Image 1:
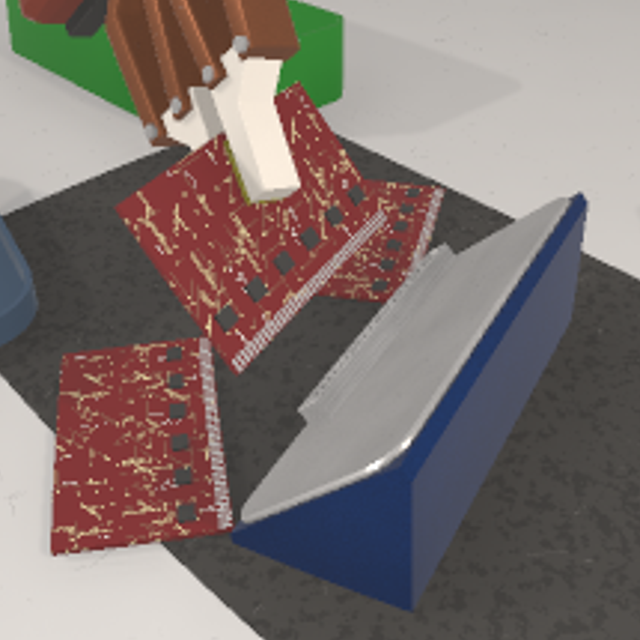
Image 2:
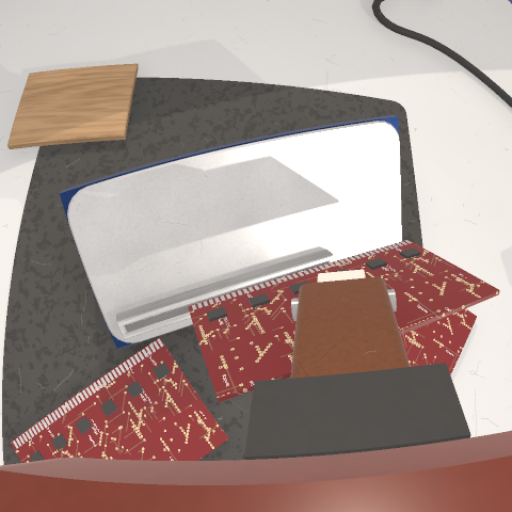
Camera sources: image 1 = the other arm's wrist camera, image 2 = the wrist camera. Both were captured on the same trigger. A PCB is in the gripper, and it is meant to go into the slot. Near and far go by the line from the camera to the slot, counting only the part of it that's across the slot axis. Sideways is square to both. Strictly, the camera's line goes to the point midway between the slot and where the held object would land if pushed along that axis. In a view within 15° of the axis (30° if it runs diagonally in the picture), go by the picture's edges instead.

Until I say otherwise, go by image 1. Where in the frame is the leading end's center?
[320, 287]
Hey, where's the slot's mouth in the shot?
[378, 316]
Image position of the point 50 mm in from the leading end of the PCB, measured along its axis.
[218, 139]
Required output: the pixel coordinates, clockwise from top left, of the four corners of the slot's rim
[430, 253], [437, 249], [314, 396], [307, 400]
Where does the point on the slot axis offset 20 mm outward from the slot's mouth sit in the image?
[338, 266]
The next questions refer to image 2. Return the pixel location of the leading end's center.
[305, 271]
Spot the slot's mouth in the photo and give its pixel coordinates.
[229, 296]
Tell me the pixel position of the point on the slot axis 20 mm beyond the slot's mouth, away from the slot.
[242, 322]
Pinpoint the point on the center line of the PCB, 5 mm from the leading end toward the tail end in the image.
[310, 276]
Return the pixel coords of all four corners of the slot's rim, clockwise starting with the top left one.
[125, 326], [327, 262], [328, 269], [128, 333]
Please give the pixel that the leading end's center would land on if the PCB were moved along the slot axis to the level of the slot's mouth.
[285, 248]
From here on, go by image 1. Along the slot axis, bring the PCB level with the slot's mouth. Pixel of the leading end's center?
[368, 348]
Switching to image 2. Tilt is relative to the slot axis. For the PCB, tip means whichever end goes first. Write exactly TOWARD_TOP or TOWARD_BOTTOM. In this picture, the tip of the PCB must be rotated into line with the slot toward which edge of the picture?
TOWARD_TOP
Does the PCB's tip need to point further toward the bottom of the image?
No
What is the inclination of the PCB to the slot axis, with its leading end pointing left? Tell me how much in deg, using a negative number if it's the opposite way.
0
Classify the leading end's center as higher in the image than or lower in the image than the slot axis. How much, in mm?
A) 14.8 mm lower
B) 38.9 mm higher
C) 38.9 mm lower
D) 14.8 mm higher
D
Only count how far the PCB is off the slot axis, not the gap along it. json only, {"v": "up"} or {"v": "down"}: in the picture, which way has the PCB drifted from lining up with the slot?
{"v": "up"}
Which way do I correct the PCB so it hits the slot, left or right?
left
